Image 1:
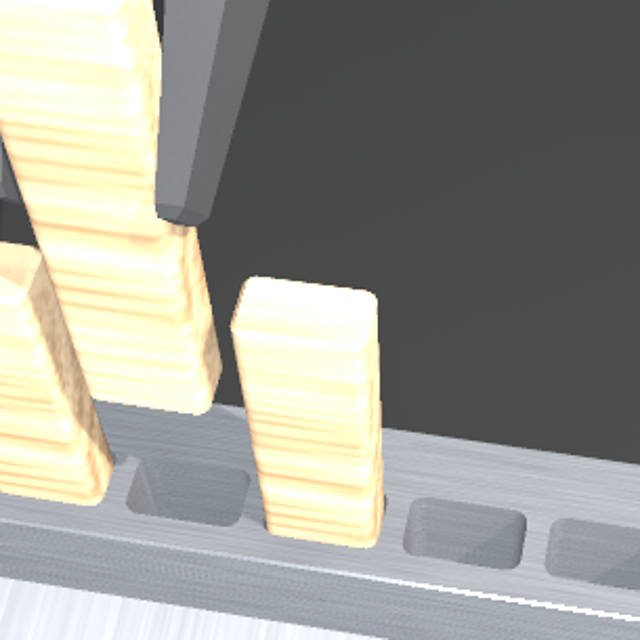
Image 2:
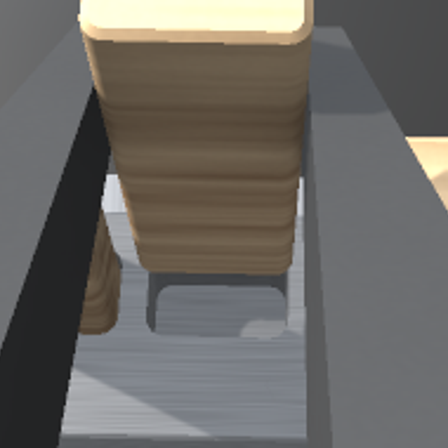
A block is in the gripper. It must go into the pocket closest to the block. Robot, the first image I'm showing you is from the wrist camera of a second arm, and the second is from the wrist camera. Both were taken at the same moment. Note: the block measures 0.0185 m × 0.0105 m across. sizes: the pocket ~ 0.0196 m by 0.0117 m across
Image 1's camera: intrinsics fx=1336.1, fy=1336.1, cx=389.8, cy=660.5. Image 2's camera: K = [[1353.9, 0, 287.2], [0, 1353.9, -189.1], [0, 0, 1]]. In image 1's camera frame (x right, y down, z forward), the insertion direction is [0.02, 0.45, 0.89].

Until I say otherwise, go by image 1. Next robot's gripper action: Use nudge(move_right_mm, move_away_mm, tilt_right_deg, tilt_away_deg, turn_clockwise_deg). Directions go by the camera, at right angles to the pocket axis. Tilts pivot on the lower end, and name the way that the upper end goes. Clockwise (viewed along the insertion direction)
nudge(0.3, 0.0, 0, 0, 0)

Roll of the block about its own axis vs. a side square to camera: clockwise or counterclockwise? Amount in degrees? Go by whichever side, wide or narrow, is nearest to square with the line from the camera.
Clockwise, 27°

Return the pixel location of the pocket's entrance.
(188, 490)

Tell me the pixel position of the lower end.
(156, 381)

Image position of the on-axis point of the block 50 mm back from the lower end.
(83, 105)

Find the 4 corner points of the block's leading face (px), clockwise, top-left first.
(109, 349), (219, 365), (204, 414), (92, 397)

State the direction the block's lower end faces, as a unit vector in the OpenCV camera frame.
[0.01, 0.45, 0.89]

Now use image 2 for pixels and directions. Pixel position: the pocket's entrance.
(218, 292)

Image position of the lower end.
(216, 230)

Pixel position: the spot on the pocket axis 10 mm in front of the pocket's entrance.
(216, 273)

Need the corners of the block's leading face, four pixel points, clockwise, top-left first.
(149, 192), (287, 195), (286, 270), (144, 267)

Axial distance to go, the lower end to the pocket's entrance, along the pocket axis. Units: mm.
28.9 mm

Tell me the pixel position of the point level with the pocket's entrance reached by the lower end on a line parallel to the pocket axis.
(220, 292)

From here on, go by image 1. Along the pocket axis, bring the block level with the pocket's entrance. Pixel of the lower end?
(186, 491)
